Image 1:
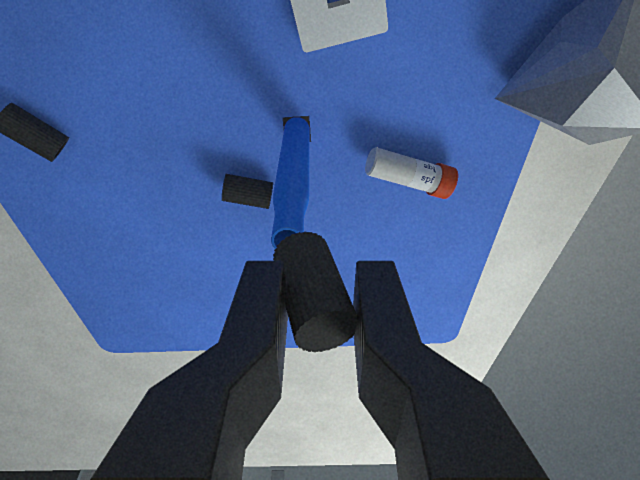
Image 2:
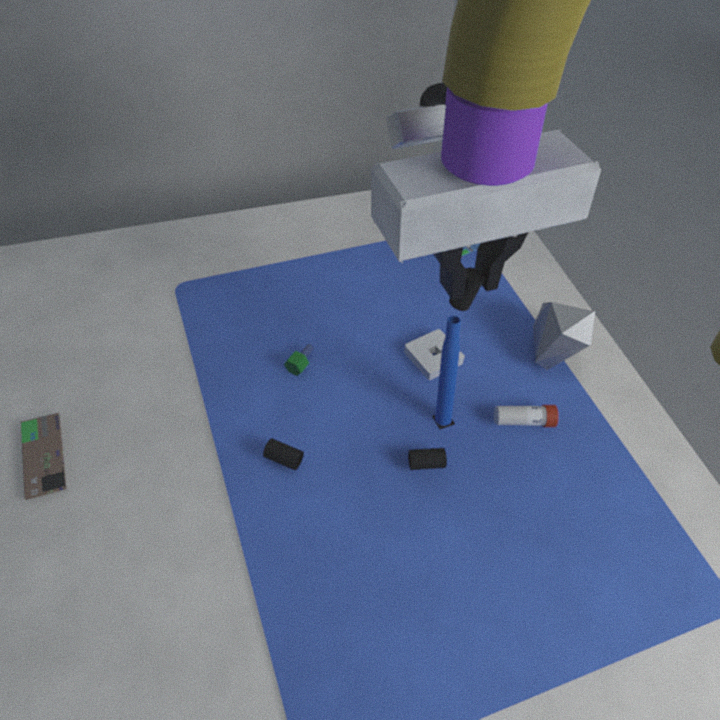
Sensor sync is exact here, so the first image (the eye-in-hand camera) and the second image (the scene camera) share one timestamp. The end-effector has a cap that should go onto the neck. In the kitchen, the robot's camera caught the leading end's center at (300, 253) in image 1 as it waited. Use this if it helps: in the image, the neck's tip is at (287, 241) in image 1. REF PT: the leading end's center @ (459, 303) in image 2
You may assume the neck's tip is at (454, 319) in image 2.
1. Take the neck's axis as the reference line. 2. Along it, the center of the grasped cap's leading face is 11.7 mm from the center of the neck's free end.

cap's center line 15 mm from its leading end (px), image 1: (313, 290)
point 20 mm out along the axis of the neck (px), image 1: (283, 280)
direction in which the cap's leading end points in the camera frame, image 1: [-0.27, -0.66, 0.71]
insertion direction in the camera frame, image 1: [-0.02, -0.56, 0.83]
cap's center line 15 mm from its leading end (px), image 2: (466, 288)
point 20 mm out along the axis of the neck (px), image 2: (456, 298)
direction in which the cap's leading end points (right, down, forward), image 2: [-0.28, 0.67, 0.69]
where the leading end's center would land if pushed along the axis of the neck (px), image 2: (457, 315)
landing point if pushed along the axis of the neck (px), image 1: (301, 231)
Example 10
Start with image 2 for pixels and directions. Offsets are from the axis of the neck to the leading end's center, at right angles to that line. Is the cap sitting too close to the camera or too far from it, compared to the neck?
Too far
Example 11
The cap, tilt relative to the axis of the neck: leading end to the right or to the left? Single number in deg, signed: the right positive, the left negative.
-16.7
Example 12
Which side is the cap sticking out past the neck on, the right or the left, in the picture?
right
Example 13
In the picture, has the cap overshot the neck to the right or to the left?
It has overshot to the right.
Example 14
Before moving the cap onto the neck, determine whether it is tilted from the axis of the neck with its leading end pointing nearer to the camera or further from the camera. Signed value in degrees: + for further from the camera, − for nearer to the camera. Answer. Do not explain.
0.6
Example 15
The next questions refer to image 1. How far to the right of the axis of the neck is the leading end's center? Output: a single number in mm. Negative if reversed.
4.4
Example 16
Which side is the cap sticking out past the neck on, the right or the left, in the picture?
right
